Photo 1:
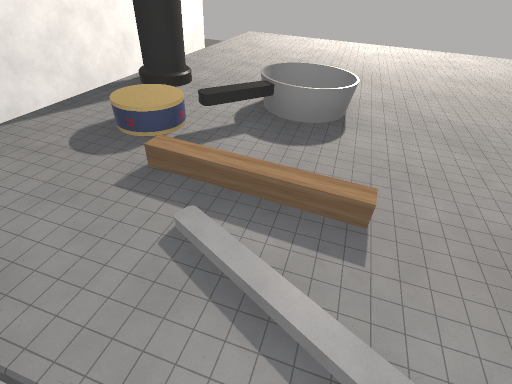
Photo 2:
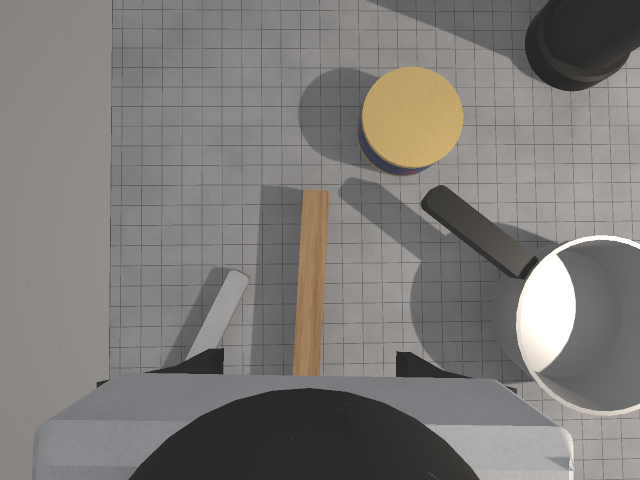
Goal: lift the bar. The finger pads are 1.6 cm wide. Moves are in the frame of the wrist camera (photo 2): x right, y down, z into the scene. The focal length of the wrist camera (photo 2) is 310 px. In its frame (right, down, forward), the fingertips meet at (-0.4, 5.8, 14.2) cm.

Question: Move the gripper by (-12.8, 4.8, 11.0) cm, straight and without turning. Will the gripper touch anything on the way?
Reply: No

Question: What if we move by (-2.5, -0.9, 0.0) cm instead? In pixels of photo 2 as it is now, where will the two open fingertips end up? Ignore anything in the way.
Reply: (168, 345) and (341, 348)

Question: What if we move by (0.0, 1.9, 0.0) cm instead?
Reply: (223, 406) and (395, 409)
